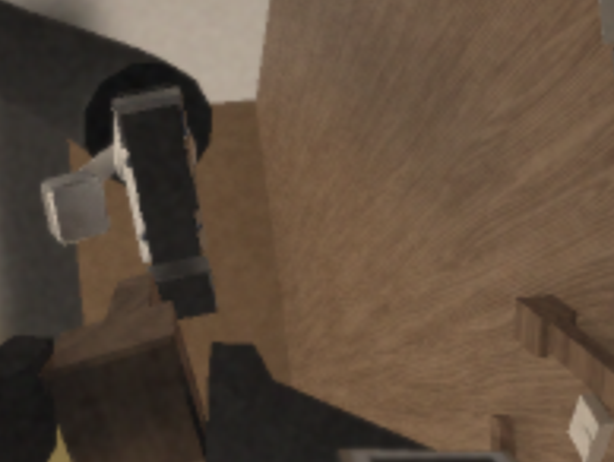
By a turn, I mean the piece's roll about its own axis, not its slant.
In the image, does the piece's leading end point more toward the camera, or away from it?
away
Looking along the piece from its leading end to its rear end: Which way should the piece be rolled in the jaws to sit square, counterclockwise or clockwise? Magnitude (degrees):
17 deg counterclockwise
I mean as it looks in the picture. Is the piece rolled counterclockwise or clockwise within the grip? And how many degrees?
17 deg counterclockwise
